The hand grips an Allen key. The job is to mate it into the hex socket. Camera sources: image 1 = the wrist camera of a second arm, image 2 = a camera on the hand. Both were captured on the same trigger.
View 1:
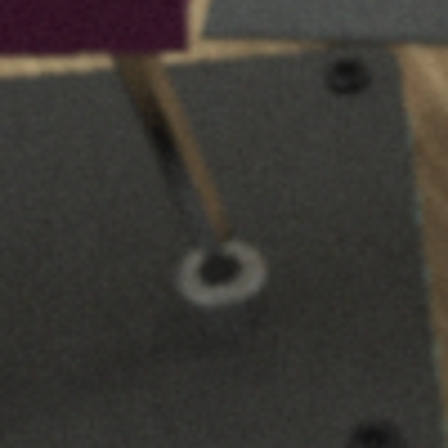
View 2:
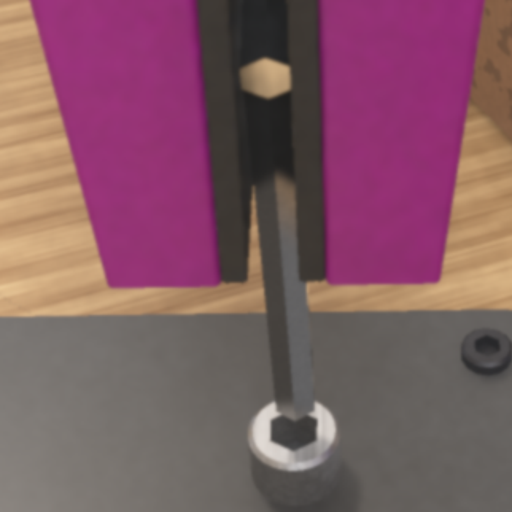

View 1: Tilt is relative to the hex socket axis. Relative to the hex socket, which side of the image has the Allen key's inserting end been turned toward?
Right
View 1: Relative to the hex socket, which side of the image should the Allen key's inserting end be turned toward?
Left
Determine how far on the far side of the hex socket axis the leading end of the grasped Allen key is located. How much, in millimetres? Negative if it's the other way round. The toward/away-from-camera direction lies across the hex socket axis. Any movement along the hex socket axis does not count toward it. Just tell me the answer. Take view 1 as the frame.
0
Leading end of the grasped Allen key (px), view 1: (214, 242)
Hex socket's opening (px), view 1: (220, 269)
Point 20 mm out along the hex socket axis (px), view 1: (185, 84)
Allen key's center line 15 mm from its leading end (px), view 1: (156, 107)
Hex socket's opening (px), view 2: (293, 429)
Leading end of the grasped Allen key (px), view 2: (295, 402)
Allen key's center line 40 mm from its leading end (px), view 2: (267, 62)
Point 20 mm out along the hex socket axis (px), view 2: (283, 255)
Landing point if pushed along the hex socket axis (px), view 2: (297, 430)
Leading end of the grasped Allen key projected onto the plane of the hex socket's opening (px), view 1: (219, 271)
